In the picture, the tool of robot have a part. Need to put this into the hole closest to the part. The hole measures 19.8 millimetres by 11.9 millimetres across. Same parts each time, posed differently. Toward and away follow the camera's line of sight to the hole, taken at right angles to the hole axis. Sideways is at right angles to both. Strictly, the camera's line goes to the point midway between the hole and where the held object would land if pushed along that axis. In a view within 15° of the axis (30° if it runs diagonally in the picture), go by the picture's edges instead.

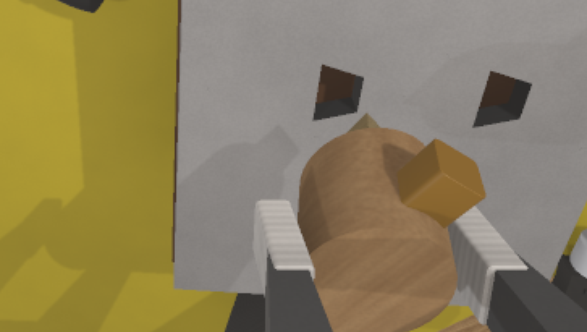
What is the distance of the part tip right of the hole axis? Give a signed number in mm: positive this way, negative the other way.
1

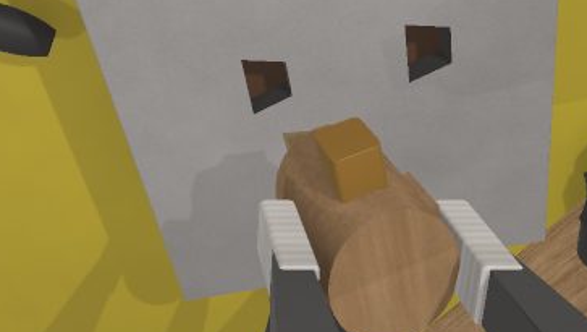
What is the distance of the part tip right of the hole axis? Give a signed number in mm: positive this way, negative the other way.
5
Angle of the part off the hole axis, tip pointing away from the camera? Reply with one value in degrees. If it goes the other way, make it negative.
3.6

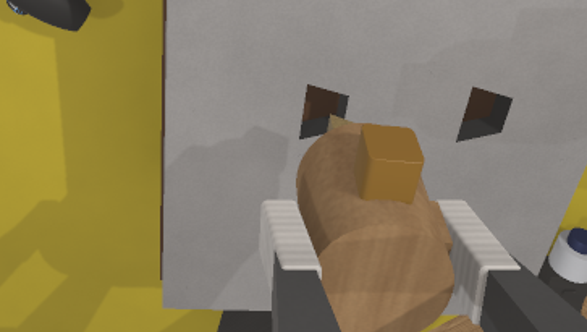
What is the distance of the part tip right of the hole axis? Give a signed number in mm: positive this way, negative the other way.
3
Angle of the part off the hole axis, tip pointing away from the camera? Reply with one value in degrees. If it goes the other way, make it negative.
2.5

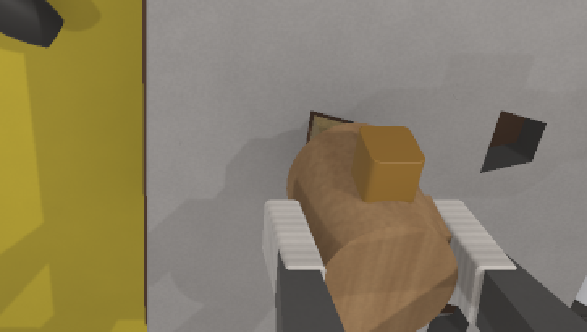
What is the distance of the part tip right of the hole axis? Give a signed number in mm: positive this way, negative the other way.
0
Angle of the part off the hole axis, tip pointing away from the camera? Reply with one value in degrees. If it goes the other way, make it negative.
0.0

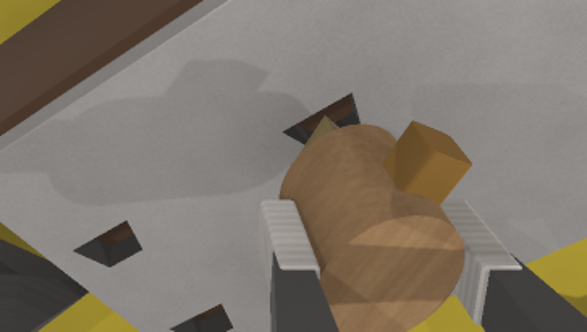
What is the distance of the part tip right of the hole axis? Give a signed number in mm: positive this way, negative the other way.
-3
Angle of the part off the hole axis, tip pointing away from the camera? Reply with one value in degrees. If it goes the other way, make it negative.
3.8

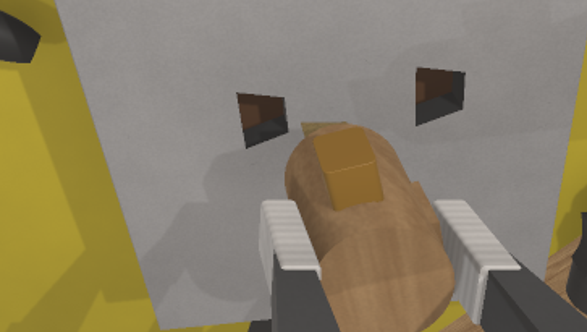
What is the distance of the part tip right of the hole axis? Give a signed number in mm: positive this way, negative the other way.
14
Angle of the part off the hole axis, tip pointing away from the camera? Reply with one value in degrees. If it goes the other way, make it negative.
1.2

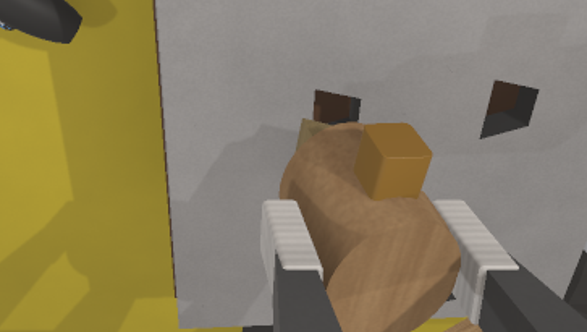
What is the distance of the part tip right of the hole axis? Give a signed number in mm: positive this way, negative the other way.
-7

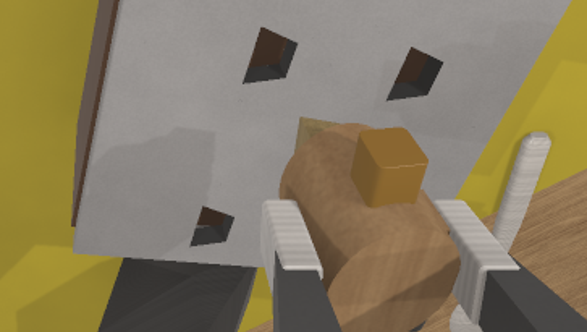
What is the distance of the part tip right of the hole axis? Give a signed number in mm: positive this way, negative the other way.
2
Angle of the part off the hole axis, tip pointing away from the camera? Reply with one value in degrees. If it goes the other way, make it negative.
-2.4
